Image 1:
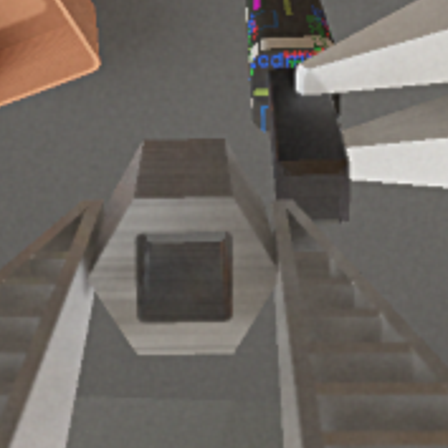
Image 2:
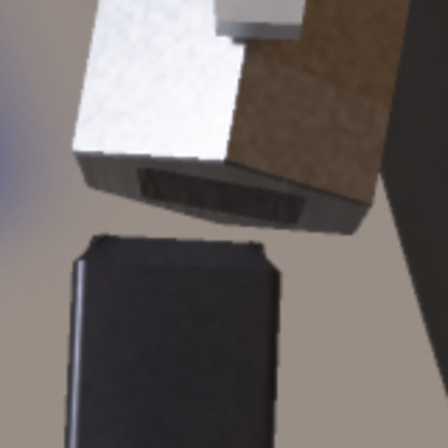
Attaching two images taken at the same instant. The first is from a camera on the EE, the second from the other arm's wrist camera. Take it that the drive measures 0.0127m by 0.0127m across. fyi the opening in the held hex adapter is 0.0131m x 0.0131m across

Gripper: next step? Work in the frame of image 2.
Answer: Tilt the held hex adapter's back end 8 deg left and 2 deg away from the camera, pivoting on its leading end. Shift the held hex adapter 2.9 mm left and 22.1 mm towards the camera. Then push it straight on.
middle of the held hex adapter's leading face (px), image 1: [185, 204]
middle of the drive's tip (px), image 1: [314, 197]
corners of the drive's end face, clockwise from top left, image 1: [284, 171], [345, 169], [344, 223], [284, 225]
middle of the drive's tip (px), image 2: [176, 252]
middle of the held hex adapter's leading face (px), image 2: [220, 197]
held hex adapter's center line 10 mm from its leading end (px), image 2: [243, 71]
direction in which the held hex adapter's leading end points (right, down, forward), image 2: [-0.18, 0.98, 0.01]
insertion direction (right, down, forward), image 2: [-0.04, 1.00, -0.03]
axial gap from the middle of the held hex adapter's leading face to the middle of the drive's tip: 8.6 mm
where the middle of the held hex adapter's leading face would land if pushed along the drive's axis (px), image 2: [216, 306]
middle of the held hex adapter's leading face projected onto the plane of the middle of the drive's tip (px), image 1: [187, 183]
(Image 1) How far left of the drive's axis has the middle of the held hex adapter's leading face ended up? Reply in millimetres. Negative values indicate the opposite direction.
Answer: 21.9
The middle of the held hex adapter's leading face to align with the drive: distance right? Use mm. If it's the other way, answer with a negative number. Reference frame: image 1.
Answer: 21.9
